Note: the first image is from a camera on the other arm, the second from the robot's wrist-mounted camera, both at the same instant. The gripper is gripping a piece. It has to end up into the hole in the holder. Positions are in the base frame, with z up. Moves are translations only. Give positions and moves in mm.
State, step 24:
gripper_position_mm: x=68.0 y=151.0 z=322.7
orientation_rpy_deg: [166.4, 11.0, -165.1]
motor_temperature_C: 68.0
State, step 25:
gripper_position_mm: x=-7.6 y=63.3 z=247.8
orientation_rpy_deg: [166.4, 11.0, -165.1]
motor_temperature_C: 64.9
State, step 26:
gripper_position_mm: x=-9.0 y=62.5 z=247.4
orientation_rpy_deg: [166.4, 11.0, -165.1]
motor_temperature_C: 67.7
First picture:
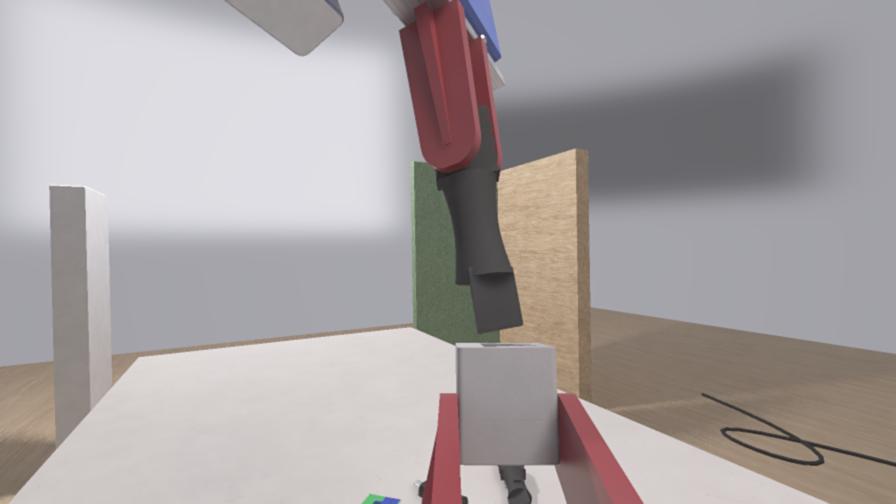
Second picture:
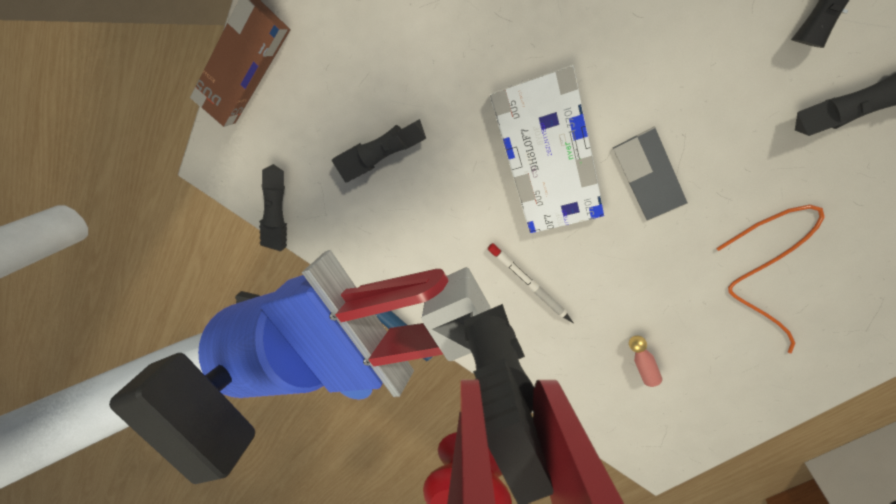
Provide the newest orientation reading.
[166.4, 11.0, -165.1]
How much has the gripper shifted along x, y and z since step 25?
x=-1.4 y=-0.8 z=-0.4
